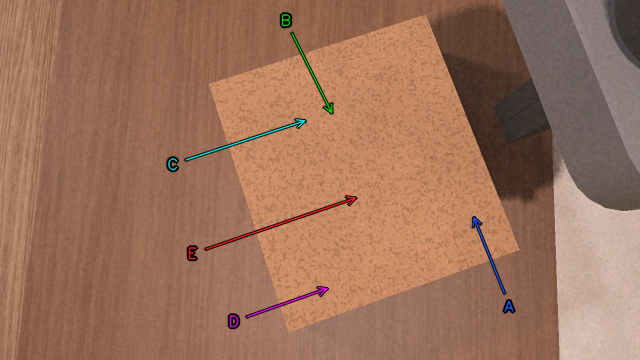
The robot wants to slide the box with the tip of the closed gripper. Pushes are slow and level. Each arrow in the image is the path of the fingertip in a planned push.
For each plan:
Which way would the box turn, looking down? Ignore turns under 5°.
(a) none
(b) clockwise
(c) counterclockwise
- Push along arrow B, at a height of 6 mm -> a
